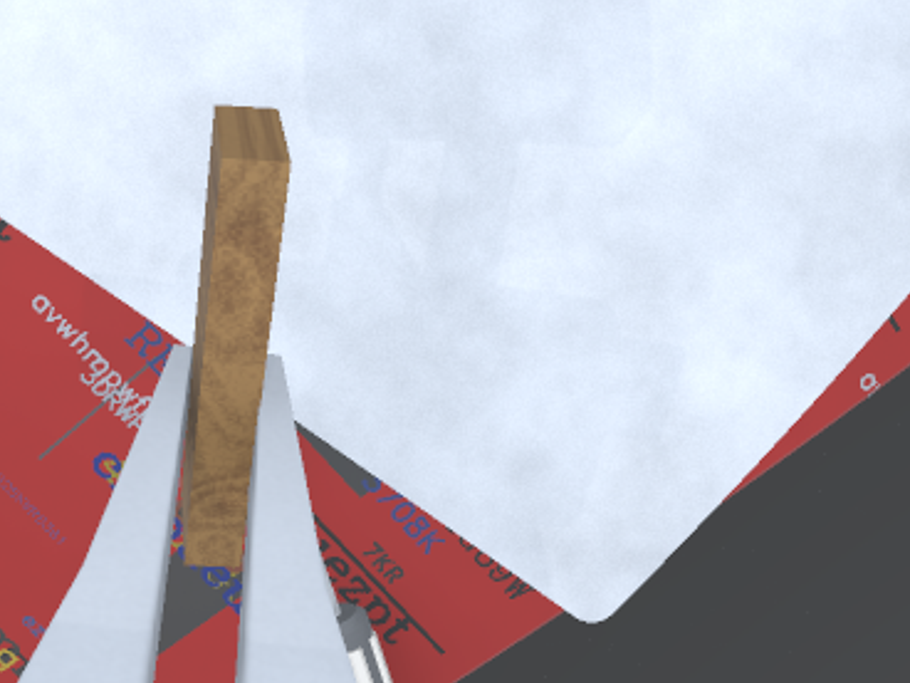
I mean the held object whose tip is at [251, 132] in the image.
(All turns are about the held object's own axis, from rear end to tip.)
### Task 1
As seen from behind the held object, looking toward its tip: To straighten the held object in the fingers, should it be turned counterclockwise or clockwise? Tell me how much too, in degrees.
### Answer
Counterclockwise, 7°

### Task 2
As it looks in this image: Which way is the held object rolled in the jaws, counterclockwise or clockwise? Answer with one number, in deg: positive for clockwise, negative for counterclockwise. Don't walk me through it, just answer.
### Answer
-7

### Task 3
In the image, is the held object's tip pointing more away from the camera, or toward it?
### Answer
Toward

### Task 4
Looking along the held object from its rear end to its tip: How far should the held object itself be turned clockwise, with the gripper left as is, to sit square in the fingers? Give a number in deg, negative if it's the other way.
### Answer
-7
